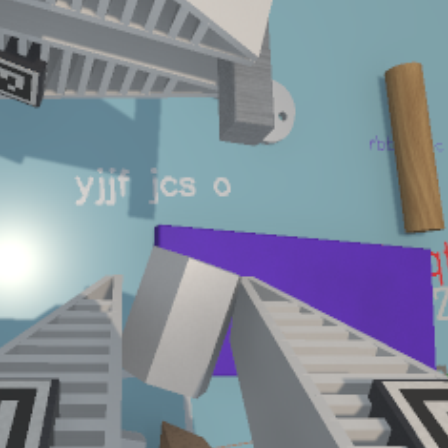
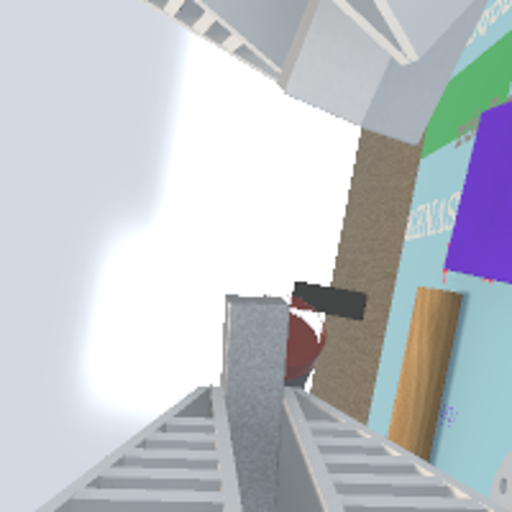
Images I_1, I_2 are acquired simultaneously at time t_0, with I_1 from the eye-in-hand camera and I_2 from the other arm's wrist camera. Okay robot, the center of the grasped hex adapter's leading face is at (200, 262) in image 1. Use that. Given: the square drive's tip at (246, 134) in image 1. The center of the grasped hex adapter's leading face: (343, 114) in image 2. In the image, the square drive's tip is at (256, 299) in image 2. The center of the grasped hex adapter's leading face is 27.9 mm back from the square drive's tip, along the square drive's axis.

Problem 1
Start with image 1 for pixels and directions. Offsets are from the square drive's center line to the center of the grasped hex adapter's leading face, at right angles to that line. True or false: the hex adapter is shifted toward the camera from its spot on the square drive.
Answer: False
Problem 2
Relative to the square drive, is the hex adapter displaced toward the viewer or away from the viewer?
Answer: Away from the viewer
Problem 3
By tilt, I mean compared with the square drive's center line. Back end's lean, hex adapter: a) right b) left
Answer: b
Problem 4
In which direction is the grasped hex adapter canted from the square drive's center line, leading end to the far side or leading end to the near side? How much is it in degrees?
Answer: 10.1 deg to the near side
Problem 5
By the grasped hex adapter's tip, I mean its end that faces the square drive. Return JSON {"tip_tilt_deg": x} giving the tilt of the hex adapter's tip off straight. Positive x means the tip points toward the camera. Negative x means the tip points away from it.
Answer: {"tip_tilt_deg": 10.1}
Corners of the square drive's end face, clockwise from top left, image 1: (235, 120), (276, 127), (256, 146), (218, 140)
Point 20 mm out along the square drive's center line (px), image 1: (249, 218)
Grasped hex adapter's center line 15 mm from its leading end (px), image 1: (177, 326)
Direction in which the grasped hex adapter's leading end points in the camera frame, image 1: [0.34, -0.94, 0.05]
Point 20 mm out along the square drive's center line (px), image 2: (263, 171)
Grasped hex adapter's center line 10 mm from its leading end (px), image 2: (374, 42)
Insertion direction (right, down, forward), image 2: [-0.04, 0.98, 0.19]
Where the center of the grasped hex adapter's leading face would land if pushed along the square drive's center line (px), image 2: (327, 309)
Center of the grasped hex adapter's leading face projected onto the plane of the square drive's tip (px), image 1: (199, 148)
